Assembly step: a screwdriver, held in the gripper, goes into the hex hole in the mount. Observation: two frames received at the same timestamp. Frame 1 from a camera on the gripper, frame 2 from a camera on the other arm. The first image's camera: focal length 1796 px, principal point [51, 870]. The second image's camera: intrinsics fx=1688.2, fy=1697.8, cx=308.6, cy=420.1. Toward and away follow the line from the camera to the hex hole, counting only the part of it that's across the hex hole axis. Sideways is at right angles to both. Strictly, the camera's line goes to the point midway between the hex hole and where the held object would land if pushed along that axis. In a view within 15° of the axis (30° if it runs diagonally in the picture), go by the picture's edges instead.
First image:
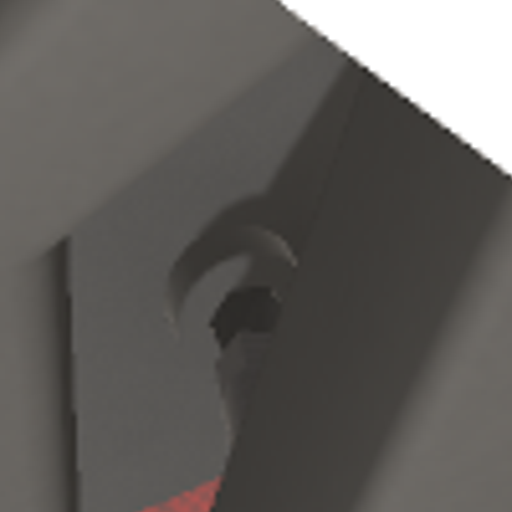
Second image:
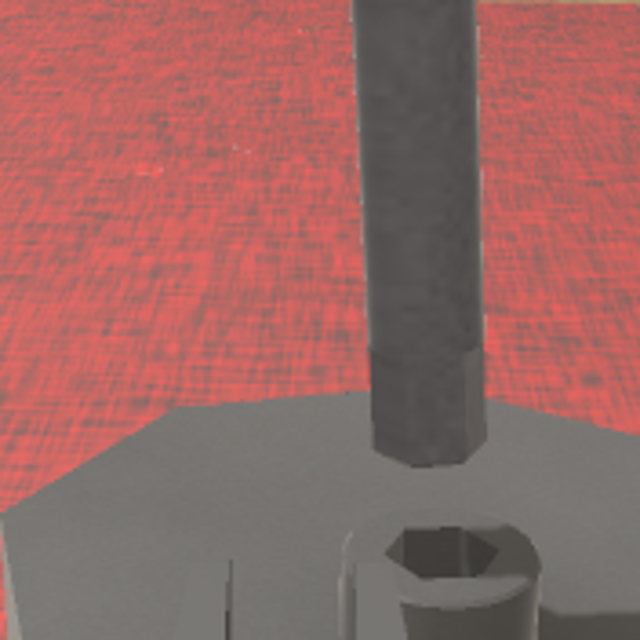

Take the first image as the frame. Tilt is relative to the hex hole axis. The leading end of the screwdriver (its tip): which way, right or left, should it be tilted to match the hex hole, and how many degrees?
Left, 6°

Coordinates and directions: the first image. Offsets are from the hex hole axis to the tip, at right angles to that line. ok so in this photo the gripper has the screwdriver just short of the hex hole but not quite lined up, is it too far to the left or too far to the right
too far to the left

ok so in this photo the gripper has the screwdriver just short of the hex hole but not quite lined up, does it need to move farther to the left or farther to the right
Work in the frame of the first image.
farther to the right

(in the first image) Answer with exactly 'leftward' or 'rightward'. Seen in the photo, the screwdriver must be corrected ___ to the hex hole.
rightward
